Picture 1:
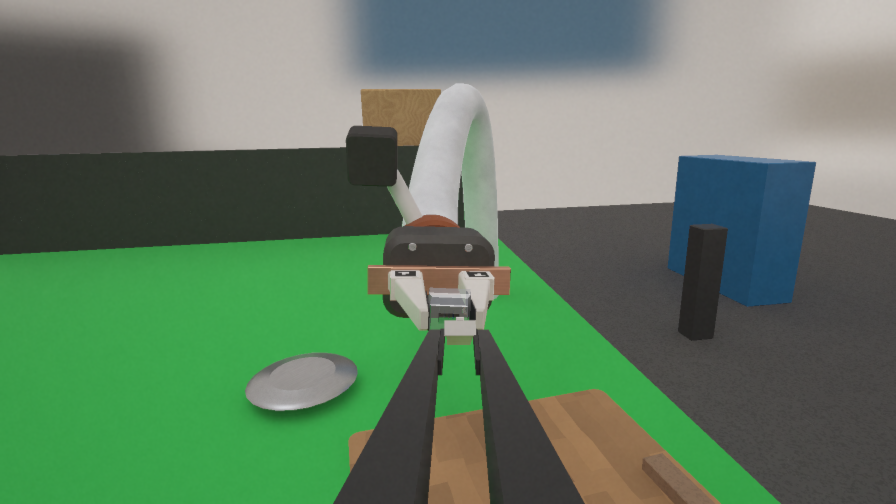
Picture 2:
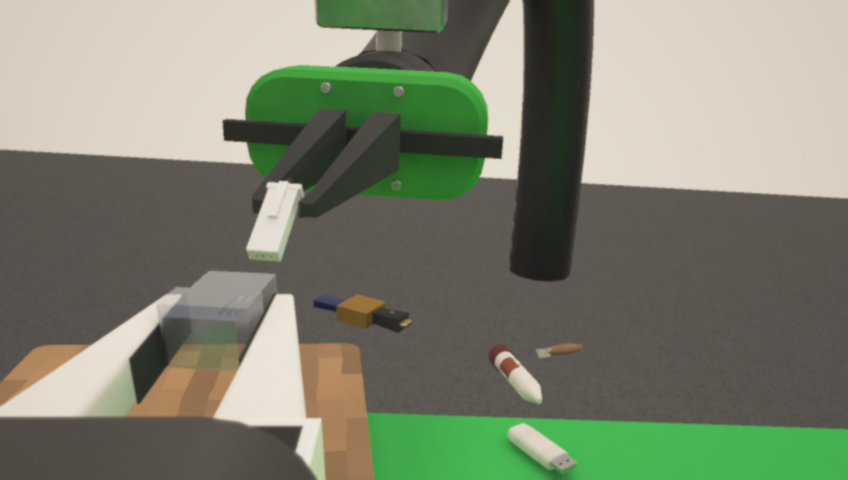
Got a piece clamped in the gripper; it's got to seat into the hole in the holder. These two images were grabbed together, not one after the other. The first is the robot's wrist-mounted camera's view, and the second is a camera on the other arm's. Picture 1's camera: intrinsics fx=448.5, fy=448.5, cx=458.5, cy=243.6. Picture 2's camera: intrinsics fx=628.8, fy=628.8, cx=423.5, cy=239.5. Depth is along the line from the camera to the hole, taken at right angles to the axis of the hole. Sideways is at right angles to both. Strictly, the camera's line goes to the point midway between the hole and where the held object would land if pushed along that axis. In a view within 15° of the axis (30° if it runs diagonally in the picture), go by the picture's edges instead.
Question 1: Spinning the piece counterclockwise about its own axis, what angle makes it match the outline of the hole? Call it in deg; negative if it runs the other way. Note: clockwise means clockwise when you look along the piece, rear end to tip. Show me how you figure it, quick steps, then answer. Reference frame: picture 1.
Across its tip, its midline runs from (447, 339) to (470, 339)
Matched to the hole, that would run from (447, 338) to (470, 339)
So it's rolled about 2° counterclockwise
Answer: -2
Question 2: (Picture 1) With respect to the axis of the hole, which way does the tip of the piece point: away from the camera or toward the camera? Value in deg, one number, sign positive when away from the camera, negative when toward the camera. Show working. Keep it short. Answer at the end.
Tip at (458, 339)
20 mm back along its center line: (459, 330)
If it were straight, that would be at (458, 361)
The difference has a component of 27.3 px toward the camera
At about 2.73 px/mm, that's 27.3 / 2.73 = 10.0 mm
Its rear end leans asin(10.0 / 20) = 30° that way, so its tip points away from the camera
Answer: 30
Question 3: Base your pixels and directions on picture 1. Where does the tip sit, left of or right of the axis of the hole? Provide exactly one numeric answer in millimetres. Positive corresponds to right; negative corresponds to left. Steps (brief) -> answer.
Tip at (458, 339), hole at (448, 318)
Gap along the axis ≈ 24.2 mm
Pushed straight in, it lands at (458, 317)
Its miss has a component of 10.0 px right
Scale that way ≈ 2.26 px/mm
Offset = 10.0 / 2.26 = 4.4 mm
Answer: 4.4
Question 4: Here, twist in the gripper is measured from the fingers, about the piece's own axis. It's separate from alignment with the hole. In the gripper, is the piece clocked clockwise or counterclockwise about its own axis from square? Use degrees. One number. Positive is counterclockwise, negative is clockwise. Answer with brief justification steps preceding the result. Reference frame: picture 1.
Across its tip, its midline runs from (447, 339) to (470, 339)
Square in the fingers, that would run from (447, 339) to (470, 339)
So it's rolled about 0°
Answer: 0
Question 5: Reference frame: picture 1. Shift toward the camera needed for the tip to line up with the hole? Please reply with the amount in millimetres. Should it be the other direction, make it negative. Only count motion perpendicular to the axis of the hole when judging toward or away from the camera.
-0.5
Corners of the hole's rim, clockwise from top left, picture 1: (438, 313), (459, 313), (458, 324), (438, 323)
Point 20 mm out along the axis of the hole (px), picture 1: (447, 335)
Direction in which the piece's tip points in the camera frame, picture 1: [-0.02, 0.34, 0.94]
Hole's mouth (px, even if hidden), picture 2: (245, 294)
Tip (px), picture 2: (263, 256)
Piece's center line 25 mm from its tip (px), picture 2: (285, 192)
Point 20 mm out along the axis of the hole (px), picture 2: (273, 264)
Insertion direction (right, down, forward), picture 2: [-0.12, 0.34, -0.93]
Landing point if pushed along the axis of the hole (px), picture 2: (227, 292)
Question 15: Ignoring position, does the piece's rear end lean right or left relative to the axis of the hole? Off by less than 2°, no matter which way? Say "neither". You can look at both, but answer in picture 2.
Left
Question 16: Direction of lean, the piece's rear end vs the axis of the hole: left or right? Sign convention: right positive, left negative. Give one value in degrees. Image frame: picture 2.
-20
